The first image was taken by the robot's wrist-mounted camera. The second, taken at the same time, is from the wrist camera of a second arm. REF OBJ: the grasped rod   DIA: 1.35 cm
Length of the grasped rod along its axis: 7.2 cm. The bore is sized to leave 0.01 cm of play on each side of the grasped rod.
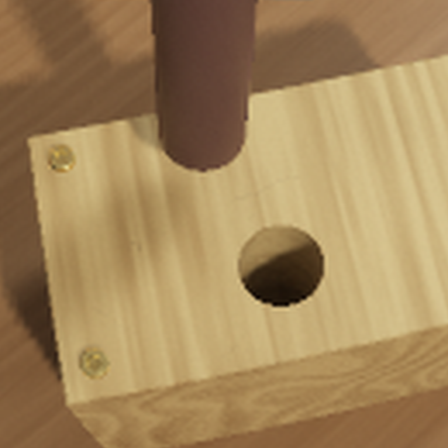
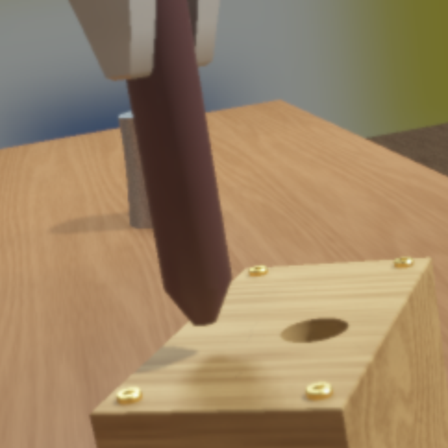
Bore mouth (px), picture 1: (281,265)
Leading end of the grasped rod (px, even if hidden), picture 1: (202,154)
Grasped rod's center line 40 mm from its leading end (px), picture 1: (203,20)
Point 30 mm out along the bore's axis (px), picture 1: (282,194)
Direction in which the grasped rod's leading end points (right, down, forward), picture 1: [-0.04, 0.55, 0.83]
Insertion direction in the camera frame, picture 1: [0.02, 0.53, 0.85]
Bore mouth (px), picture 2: (314,330)
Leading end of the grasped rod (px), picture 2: (204,323)
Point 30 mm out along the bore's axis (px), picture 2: (291,184)
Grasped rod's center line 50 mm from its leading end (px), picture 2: (160,66)
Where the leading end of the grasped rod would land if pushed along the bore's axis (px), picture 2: (210,350)
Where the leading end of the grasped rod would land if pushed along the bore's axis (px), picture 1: (204,169)
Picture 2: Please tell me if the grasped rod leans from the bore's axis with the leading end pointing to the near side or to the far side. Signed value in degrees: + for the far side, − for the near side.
-4
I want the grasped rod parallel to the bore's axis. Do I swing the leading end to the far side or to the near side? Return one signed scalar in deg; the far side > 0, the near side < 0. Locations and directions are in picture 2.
4
